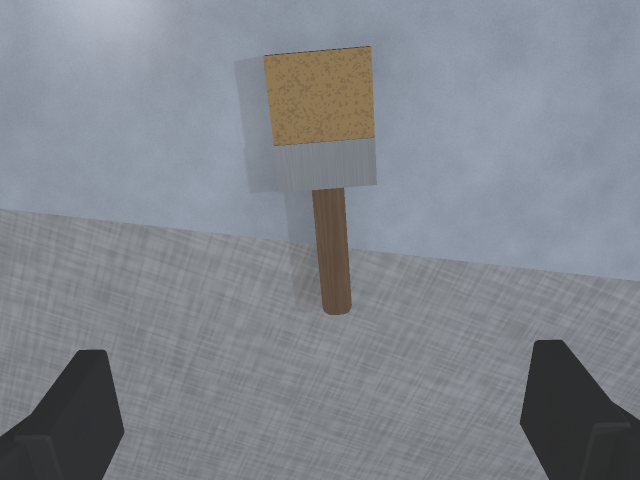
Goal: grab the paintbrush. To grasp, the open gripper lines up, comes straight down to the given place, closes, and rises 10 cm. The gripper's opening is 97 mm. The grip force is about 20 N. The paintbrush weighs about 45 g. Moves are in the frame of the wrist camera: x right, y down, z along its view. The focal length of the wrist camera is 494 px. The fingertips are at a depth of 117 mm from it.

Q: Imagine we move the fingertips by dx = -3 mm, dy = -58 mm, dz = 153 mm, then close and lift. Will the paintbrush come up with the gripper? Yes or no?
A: No

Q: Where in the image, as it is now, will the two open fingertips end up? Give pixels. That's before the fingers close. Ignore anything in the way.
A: (226, 200) and (403, 196)

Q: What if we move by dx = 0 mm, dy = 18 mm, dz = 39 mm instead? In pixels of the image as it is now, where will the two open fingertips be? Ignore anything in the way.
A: (168, 410) and (473, 404)

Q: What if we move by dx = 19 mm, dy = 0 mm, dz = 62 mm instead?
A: (240, 339) and (508, 334)

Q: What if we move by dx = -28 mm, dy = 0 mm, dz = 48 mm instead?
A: (91, 347) and (380, 341)
